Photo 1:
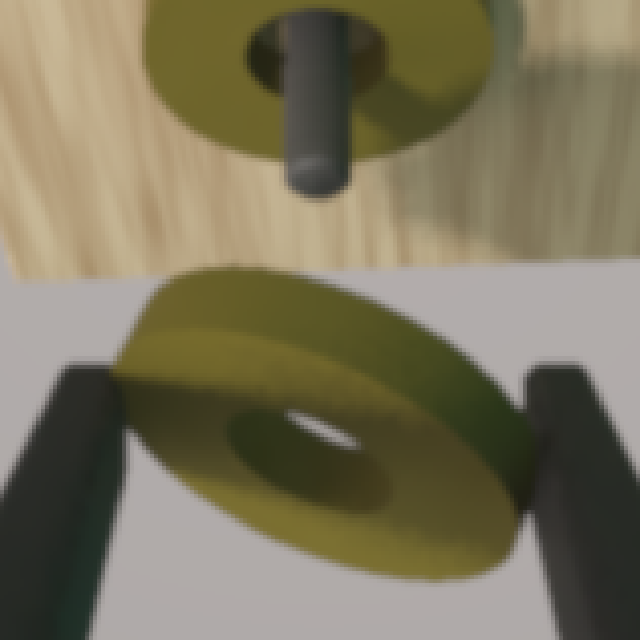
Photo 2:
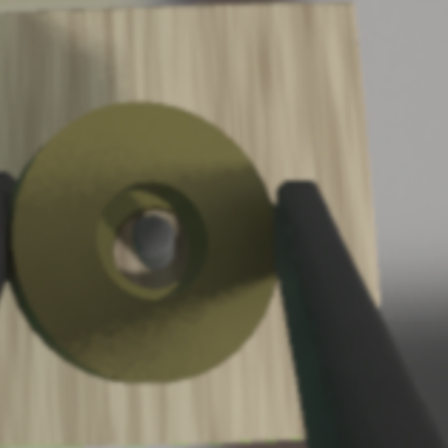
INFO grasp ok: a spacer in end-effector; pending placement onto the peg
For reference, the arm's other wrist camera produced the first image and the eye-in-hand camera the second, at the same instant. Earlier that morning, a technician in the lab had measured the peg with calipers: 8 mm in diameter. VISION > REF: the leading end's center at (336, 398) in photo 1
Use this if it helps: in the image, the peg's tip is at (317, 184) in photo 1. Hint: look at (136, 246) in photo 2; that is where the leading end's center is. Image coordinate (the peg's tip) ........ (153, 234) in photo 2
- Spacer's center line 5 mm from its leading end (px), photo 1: (318, 441)
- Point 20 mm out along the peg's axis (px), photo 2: (151, 218)
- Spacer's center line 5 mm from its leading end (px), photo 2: (147, 242)
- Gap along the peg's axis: 0.0314 m
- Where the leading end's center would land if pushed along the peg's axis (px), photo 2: (142, 267)
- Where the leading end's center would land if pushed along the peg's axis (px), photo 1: (334, 149)
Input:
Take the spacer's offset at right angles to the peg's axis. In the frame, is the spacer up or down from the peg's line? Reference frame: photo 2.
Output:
It's down from the line in the frame.
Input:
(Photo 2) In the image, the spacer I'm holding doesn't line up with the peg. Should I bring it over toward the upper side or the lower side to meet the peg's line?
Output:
upper
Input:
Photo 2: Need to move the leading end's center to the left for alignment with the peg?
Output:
No
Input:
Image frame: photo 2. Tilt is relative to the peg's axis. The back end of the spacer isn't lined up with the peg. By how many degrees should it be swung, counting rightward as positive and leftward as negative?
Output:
-22°
